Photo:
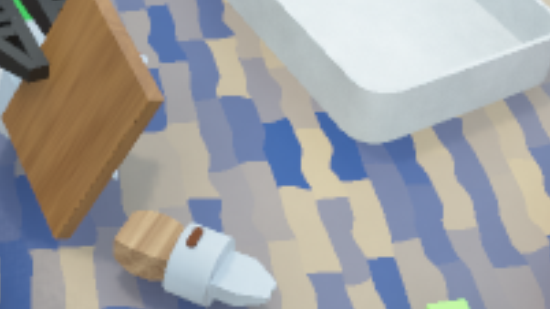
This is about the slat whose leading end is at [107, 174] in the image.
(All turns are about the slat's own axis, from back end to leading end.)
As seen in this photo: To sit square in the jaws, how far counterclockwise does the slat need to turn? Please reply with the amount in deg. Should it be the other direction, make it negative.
+18
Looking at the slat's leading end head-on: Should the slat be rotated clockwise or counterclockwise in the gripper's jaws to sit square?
counterclockwise
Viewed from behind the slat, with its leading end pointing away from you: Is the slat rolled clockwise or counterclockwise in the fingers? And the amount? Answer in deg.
18° counterclockwise
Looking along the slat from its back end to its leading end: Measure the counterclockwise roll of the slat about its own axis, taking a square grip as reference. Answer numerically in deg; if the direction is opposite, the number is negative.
+18
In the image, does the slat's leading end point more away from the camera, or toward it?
toward
